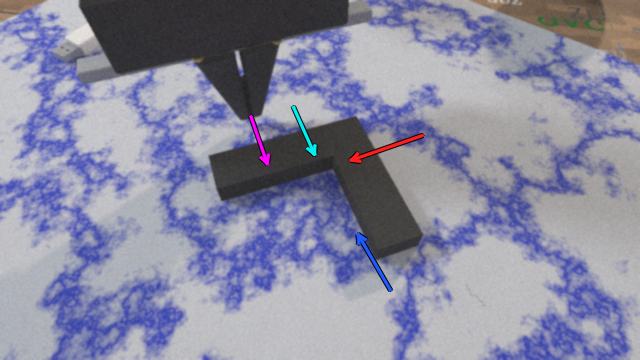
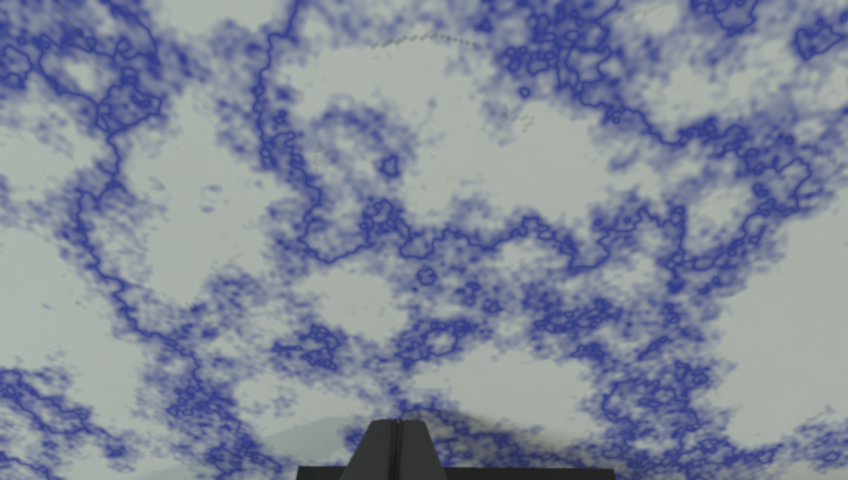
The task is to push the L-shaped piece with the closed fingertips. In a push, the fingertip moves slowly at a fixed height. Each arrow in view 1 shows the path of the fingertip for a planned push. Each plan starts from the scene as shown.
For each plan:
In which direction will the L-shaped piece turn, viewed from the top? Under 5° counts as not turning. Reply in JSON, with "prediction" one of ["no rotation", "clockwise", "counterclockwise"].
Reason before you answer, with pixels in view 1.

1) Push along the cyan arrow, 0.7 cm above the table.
Center of mass: (323, 172)
Path: (293, 107) to (314, 154)
Looking along the push, its line passes 0.1 cm right of the center of mass.
That leaves almost no lever to turn it.
Answer: {"prediction": "no rotation"}

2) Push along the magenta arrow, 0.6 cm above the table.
Center of mass: (323, 172)
Path: (250, 116) to (267, 163)
Looking along the push, its line passes 2.4 cm right of the center of mass.
Pushing on the right turns it counterclockwise.
Answer: {"prediction": "counterclockwise"}
